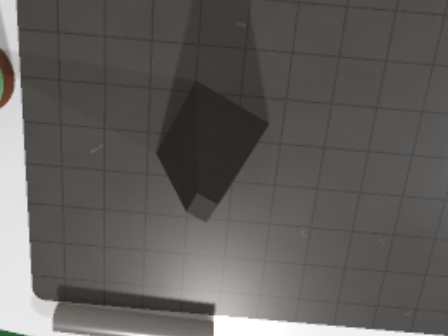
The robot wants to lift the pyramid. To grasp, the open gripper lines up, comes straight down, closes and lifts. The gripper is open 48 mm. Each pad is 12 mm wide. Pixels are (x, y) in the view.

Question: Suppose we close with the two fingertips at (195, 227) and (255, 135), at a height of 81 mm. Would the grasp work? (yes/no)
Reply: yes
